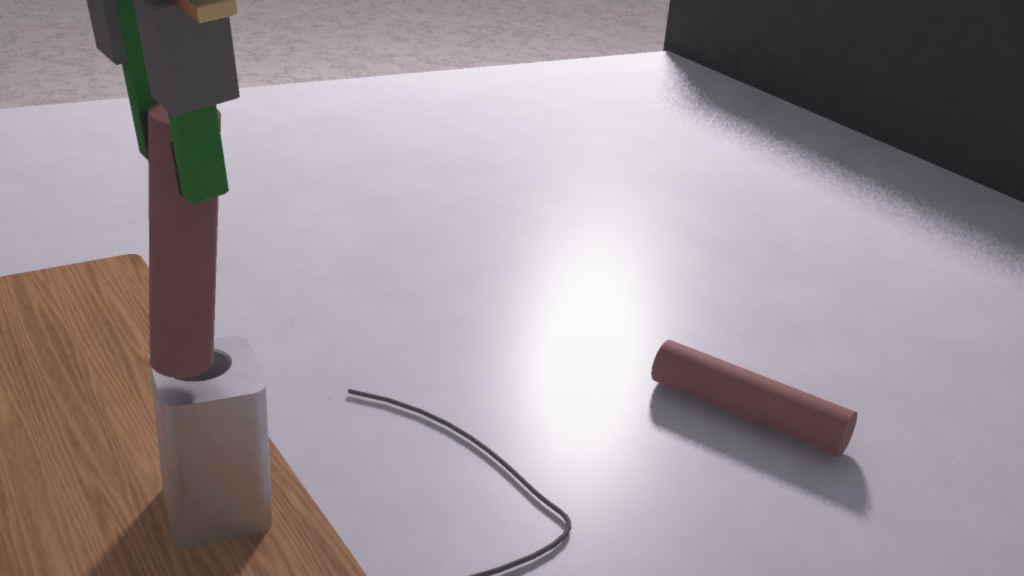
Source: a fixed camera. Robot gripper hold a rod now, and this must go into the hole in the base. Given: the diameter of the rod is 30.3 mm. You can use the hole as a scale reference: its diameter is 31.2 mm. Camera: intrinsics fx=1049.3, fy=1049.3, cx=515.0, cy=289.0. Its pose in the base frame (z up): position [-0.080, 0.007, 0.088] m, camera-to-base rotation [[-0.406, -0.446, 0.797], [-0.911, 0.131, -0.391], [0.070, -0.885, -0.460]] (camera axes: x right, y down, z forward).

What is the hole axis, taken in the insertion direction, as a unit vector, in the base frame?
[0.00, 0.00, -1.00]
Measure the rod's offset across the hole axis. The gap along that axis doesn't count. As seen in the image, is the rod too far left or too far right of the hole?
Too far left
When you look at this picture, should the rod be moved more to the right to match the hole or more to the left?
right
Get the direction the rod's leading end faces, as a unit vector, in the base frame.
[0.08, 0.07, -0.99]
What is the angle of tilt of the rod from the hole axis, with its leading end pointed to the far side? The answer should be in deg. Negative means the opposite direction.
+4.3
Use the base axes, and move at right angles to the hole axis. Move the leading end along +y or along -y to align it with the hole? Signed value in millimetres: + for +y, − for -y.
-9
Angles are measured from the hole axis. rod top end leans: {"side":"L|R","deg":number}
{"side":"R","deg":4.6}
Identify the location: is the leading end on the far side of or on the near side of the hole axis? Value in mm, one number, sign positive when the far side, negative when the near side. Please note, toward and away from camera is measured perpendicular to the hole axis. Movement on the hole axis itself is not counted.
-13
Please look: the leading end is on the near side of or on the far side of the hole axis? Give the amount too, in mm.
Near side, 13 mm
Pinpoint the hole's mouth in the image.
(198, 363)
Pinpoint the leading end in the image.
(181, 360)
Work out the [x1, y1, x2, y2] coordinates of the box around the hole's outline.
[166, 348, 229, 380]
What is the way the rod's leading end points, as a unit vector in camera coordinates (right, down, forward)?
[-0.17, 0.85, 0.50]
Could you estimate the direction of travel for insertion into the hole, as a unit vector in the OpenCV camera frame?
[-0.07, 0.89, 0.46]
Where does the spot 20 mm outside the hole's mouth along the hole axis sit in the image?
(195, 330)
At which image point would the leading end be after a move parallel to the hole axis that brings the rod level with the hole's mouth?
(183, 378)
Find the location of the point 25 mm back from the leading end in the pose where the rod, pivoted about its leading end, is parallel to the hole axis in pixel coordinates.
(177, 316)
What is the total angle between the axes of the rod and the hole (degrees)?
6.3°
